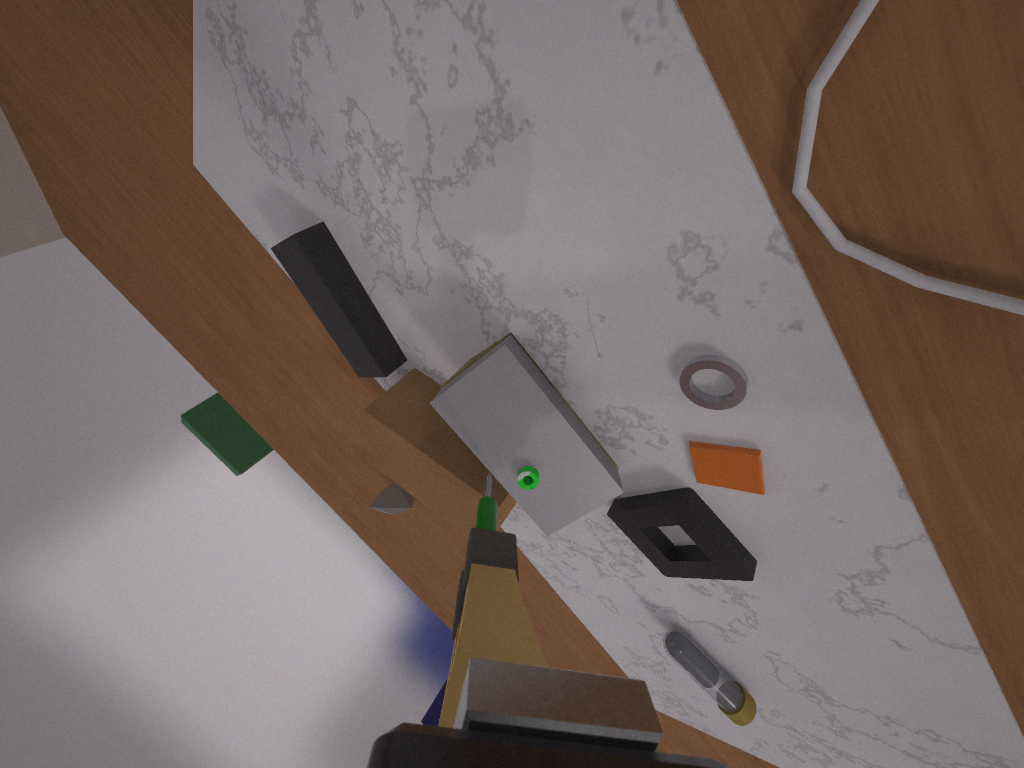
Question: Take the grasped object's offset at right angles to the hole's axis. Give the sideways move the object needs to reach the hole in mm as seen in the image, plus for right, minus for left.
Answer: +18.7 mm

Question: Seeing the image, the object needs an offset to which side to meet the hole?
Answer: The right

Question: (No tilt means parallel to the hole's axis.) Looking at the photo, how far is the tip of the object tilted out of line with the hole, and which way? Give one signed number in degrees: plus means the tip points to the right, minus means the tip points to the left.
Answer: -6.1°

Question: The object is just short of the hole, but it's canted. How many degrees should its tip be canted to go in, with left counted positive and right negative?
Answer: -6.1°

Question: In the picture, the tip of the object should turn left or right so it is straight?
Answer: right

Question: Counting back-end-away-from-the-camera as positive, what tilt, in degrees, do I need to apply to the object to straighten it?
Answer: 8.6 degrees

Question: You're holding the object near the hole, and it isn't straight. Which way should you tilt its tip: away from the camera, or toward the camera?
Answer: toward

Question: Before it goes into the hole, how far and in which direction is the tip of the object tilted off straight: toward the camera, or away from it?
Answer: 8.6° away from the camera
